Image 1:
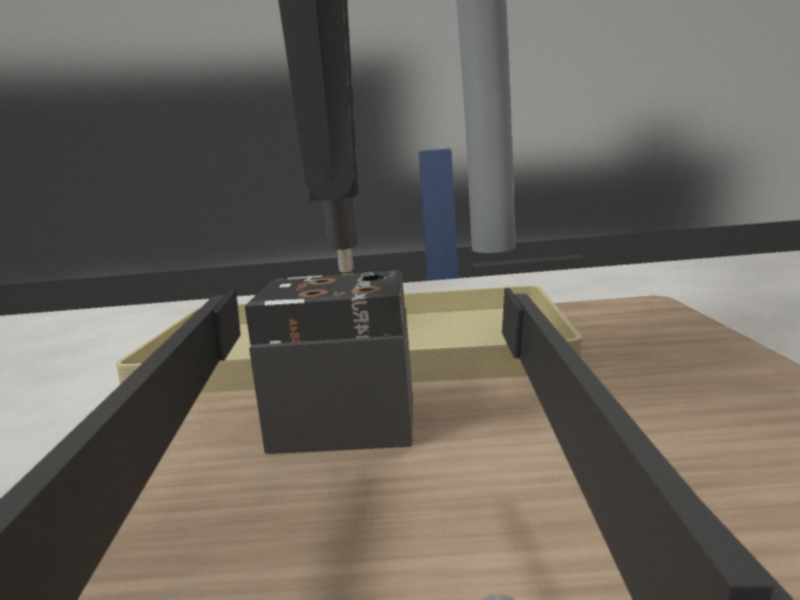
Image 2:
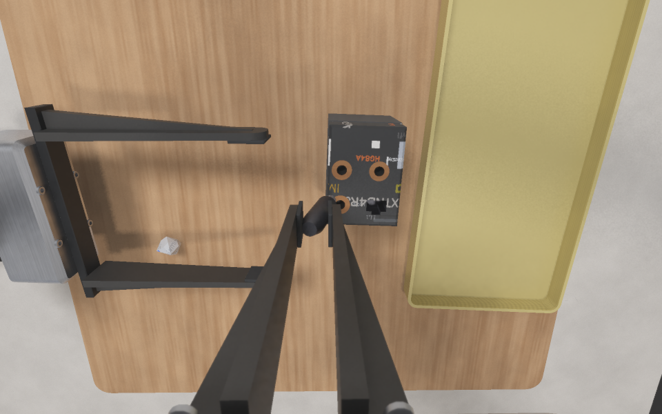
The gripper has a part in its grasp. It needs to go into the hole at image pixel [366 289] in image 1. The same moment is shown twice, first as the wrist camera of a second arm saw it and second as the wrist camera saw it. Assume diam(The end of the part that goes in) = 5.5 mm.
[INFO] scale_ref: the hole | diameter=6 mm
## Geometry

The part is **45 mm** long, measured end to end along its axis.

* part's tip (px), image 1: [346, 270]
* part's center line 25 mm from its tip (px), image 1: [339, 208]
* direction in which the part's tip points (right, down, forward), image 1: [0.07, 0.88, 0.47]
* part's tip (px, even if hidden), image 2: [331, 199]
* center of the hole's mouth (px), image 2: [340, 204]
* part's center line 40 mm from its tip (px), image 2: [312, 225]
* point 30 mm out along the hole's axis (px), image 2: [342, 223]
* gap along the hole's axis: 0.9 cm
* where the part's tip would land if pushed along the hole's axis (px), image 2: [331, 194]
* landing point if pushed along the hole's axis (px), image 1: [348, 294]

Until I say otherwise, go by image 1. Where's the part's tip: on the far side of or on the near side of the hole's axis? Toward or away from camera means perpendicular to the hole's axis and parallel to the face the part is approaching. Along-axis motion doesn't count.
near side

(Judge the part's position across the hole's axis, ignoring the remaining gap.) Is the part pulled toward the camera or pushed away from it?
pulled

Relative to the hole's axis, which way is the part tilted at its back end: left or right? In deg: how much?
left, 1 deg

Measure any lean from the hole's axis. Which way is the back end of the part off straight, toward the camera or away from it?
Toward the camera, by 14°.

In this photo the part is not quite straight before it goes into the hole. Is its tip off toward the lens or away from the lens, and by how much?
Away from the lens, 14°

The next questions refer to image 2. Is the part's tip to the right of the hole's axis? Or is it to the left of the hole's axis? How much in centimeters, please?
left, 0.5 cm
